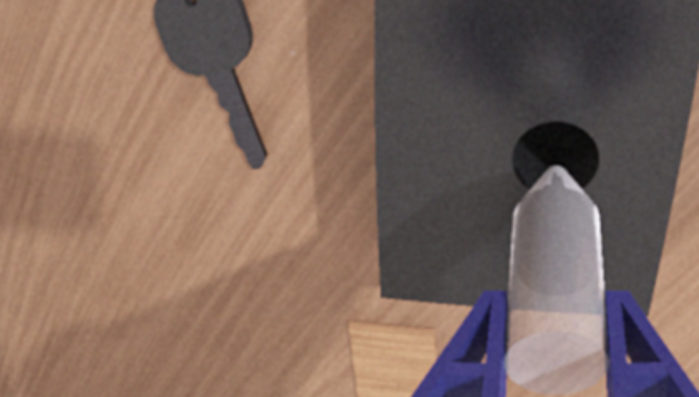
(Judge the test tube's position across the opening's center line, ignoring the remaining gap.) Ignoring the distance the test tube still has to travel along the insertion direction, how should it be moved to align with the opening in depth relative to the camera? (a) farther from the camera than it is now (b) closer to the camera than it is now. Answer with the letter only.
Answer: a
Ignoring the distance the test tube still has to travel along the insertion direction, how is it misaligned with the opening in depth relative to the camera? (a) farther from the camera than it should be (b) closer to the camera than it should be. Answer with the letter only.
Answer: b
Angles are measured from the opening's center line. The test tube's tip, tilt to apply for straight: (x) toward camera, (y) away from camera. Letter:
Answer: y
